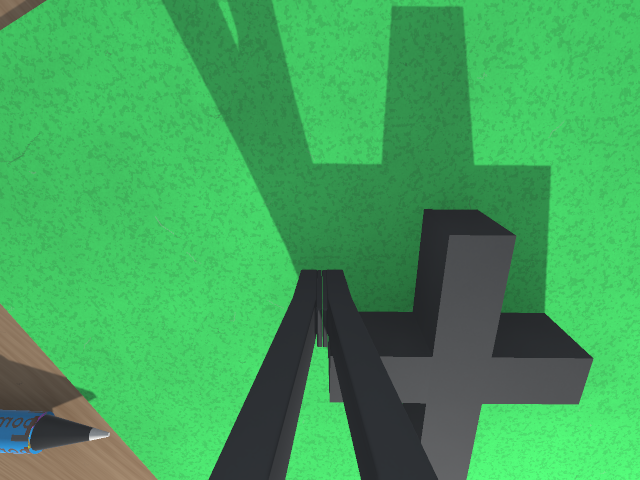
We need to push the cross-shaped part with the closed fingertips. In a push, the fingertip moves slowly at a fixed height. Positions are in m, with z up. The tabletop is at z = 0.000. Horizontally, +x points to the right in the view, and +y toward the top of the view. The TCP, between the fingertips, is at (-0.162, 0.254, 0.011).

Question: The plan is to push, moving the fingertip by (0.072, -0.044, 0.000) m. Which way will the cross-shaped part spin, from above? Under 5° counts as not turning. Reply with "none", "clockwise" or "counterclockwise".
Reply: none

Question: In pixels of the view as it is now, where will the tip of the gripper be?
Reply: (483, 374)

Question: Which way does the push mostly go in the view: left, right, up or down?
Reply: right

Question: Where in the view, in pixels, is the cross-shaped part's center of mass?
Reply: (444, 354)

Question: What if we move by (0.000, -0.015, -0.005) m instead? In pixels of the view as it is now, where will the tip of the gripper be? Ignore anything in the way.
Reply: (321, 312)

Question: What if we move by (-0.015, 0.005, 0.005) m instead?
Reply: (283, 279)

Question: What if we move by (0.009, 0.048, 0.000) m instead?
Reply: (348, 167)

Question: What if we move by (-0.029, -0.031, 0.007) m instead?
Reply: (251, 361)
